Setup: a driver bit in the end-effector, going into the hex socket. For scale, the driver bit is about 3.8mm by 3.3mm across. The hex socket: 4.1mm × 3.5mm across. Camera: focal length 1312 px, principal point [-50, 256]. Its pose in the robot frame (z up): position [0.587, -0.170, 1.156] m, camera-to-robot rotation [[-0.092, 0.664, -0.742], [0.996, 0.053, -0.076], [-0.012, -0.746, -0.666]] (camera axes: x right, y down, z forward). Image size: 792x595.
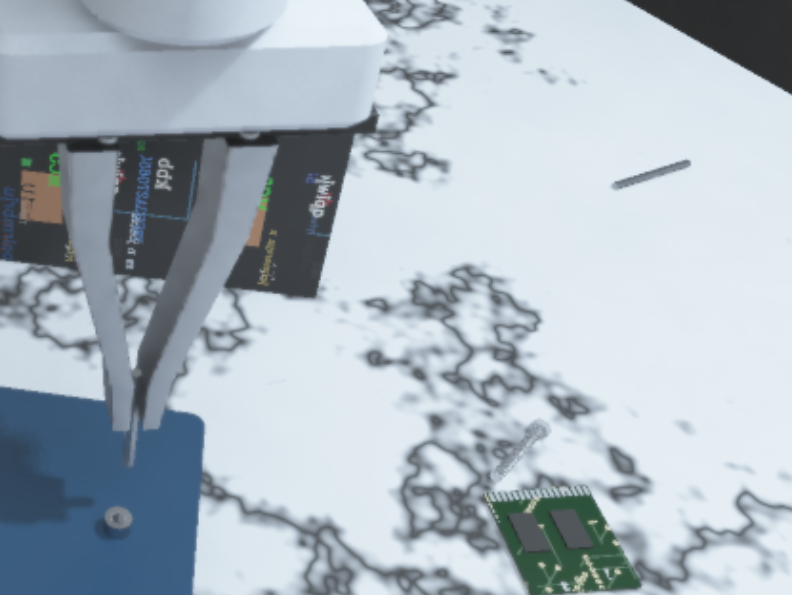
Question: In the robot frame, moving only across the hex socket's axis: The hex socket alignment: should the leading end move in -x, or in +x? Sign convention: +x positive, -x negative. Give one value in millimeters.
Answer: +10.2
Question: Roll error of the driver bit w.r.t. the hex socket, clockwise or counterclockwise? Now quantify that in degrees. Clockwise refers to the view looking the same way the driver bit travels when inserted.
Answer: Unclear from this view: probably between 12° clockwise and 33° counterclockwise. A closer look or another angle would help.
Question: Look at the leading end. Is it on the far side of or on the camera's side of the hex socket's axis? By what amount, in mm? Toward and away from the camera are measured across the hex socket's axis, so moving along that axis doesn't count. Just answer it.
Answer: 10.3 mm to the far side
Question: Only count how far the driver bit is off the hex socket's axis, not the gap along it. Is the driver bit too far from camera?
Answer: Yes
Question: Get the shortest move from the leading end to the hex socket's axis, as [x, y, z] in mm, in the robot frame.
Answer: [10.2, -1.8, 0.0]
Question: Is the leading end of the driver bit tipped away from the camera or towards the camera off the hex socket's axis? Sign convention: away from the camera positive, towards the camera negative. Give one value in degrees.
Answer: +1
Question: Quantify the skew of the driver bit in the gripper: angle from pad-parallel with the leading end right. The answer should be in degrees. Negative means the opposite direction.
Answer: +3
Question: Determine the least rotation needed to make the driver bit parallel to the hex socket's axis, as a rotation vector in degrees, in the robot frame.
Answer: [-1, -1, 0]
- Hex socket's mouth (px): [118, 517]
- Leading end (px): [127, 463]
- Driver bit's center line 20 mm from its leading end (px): [131, 420]
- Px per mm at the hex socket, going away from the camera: 2.7
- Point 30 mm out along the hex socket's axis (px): [126, 453]
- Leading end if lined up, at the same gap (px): [121, 489]
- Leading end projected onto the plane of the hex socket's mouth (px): [124, 491]
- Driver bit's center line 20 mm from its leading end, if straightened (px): [132, 419]
